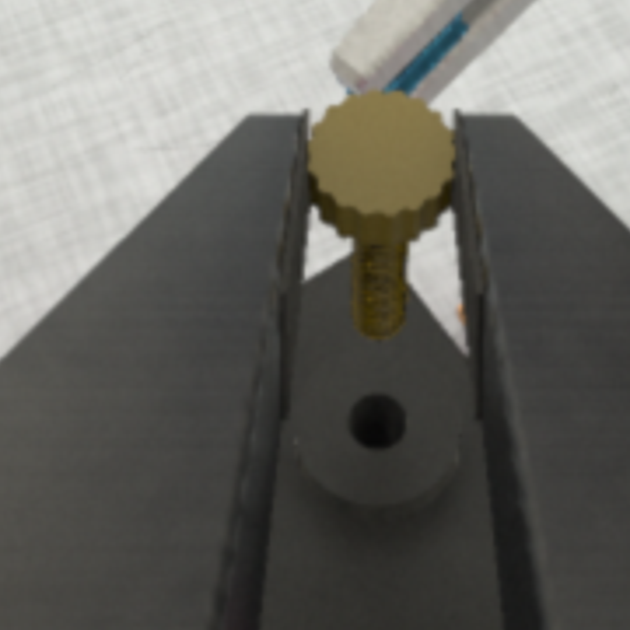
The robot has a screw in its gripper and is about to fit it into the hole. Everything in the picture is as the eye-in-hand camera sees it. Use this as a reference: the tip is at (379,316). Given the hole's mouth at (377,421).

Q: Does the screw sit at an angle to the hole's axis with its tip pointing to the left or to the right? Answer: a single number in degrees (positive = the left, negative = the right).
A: 1
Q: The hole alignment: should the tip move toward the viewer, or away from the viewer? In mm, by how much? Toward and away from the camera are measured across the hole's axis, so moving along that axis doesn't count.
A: 6.4 mm toward
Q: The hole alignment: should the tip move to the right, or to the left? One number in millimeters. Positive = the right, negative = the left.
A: -0.2
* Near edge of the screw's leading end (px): (379,341)
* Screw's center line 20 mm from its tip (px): (380,214)
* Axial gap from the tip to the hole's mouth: 11.6 mm
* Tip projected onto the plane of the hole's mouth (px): (379,367)
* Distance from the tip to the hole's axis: 6.4 mm
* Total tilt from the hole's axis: 1 deg
